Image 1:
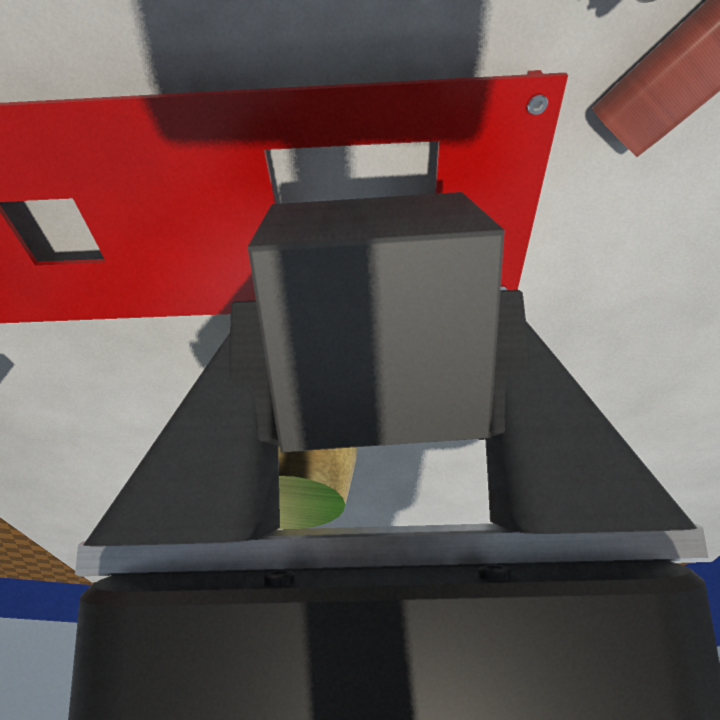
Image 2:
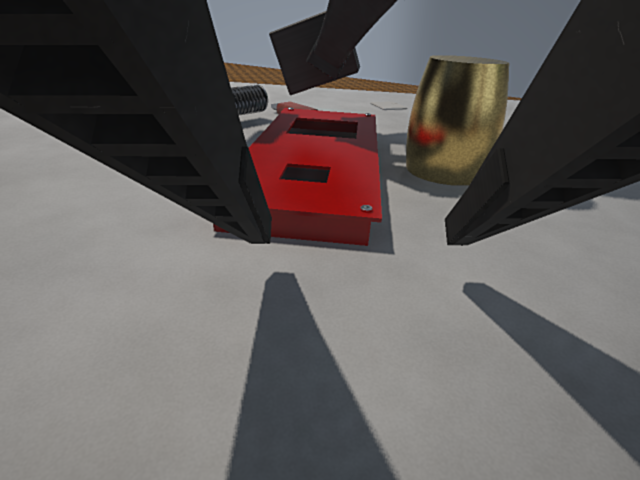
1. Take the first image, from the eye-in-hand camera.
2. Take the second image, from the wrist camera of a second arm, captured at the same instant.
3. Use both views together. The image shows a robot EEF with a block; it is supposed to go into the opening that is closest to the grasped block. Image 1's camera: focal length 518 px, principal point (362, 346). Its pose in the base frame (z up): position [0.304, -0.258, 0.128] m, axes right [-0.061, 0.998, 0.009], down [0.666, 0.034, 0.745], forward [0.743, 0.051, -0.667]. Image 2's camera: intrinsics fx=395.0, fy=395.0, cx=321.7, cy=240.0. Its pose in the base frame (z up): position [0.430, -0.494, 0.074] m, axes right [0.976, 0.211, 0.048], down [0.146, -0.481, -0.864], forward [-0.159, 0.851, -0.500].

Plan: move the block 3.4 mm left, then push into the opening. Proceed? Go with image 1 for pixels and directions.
No. Swing the block's back end 21.2° to the far side, pivoting on its leading end. Then make that move, and guide it straight in.
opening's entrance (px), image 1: (356, 220)
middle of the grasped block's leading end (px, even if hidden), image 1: (371, 286)
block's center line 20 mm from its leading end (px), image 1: (376, 323)
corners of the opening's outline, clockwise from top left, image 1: (264, 150), (439, 141), (430, 276), (290, 282)
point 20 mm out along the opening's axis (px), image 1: (356, 269)
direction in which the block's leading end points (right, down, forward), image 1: [-0.04, -0.45, 0.89]
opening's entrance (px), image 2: (324, 127)
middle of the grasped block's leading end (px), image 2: (327, 81)
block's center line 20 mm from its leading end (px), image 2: (316, 45)
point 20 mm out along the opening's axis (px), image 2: (325, 93)
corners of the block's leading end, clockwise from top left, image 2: (291, 95), (301, 87), (359, 68), (357, 72)
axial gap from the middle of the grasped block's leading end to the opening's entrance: 26.2 mm
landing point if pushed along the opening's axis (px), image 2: (324, 126)
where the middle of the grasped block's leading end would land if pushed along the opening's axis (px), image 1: (369, 219)
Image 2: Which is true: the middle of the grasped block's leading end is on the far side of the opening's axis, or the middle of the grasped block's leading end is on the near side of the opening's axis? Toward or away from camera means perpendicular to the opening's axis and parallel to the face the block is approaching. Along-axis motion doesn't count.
far side
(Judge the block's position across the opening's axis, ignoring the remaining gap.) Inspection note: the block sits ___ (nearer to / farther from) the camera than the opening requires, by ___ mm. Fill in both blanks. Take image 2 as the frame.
Farther from, 3.4 mm
